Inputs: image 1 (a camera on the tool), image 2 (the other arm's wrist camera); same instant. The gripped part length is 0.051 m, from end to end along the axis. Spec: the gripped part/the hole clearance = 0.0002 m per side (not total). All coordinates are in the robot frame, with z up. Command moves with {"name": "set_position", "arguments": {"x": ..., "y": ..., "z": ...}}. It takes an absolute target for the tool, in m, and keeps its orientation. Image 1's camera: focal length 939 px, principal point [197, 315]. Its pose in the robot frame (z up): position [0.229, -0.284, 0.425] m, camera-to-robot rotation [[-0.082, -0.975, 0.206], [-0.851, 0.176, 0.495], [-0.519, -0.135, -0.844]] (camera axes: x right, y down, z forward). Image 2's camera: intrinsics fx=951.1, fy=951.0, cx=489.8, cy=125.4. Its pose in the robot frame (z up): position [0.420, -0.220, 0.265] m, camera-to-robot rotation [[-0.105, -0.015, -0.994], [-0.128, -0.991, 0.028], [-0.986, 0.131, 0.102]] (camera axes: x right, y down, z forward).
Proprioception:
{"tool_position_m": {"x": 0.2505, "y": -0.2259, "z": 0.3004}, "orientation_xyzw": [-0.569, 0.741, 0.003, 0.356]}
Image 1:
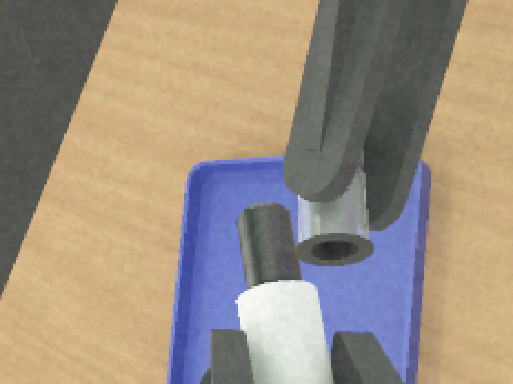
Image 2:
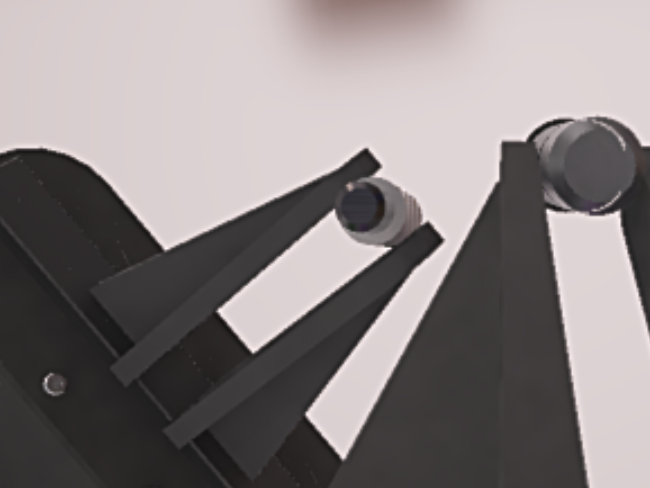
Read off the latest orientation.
[-0.569, 0.741, 0.003, 0.356]

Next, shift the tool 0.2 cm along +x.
{"name": "set_position", "arguments": {"x": 0.2525, "y": -0.2259, "z": 0.3004}}

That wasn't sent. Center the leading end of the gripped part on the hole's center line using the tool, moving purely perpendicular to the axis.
{"name": "set_position", "arguments": {"x": 0.2446, "y": -0.2236, "z": 0.2686}}
